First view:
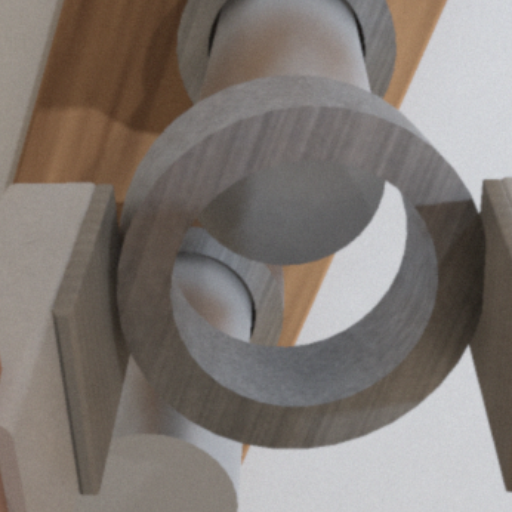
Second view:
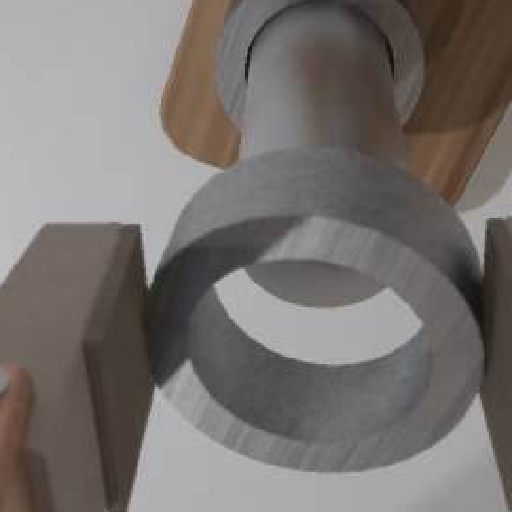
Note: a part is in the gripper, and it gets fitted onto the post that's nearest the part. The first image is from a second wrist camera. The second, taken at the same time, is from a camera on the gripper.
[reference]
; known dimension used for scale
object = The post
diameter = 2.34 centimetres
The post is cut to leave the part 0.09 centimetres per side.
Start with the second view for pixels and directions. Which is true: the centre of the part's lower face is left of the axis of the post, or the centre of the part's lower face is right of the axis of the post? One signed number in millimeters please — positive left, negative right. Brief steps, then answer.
Leading end at (322, 281), post at (324, 231)
Gap along the axis ≈ 13.4 mm
Pushed straight on, it lands at (321, 220)
Its miss has a component of 3.3 px left
Scale that way ≈ 8.09 px/mm
Offset = 3.3 / 8.09 = 0.4 mm
So: 0.4
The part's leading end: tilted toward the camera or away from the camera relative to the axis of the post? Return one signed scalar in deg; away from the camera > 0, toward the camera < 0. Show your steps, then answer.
If it were straight, the part would be seen about 34° from end-on
It's seen about 39° from end-on
Its rear end leans 39 - 34 = 5° away from the camera, so its leading end points toward the camera
So: -5
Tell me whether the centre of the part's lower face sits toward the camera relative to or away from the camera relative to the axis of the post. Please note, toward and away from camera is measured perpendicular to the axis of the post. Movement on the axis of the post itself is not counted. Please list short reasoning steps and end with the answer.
The second view: leading end at (322, 281), post at (324, 231)
The first view: leading end at (288, 239), post at (284, 175)
Let g be the gap along the axis, d the offset away from the second view's camera, and s the offset to the right in the second view
s ≈ -0.4 mm
In the second view it looks 5.6 mm out along the axis: 0.52 g + 0.85 d = 5.6
In the first view it looks 6.6 mm out along the axis: 0.38 g - 0.92 d + 0.05 s = 6.6
Solving: g = 13.5 mm, d = -1.6 mm
So: toward
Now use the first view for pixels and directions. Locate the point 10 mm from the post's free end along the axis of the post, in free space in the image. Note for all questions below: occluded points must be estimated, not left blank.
(284, 211)
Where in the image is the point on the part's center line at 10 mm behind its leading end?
(302, 278)
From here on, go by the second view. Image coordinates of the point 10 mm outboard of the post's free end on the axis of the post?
(326, 277)
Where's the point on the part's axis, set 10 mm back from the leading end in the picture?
(310, 341)
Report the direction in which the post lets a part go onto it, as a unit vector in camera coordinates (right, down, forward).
[0.01, -0.55, 0.84]
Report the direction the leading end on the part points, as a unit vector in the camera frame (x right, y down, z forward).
[0.15, -0.60, 0.78]
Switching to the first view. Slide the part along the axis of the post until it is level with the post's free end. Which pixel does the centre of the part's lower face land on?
(288, 188)
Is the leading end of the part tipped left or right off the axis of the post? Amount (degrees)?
left, 8°
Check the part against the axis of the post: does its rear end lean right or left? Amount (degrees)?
right, 8°
